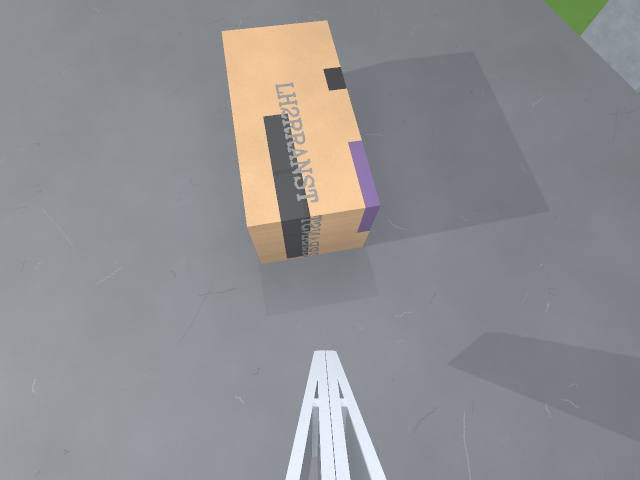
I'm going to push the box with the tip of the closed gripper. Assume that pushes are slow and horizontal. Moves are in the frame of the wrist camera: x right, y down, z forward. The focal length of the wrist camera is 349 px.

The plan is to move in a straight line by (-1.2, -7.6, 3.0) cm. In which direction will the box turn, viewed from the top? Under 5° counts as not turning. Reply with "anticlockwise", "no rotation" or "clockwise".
no rotation

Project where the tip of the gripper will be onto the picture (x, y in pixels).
(298, 175)

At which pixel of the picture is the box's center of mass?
(294, 142)
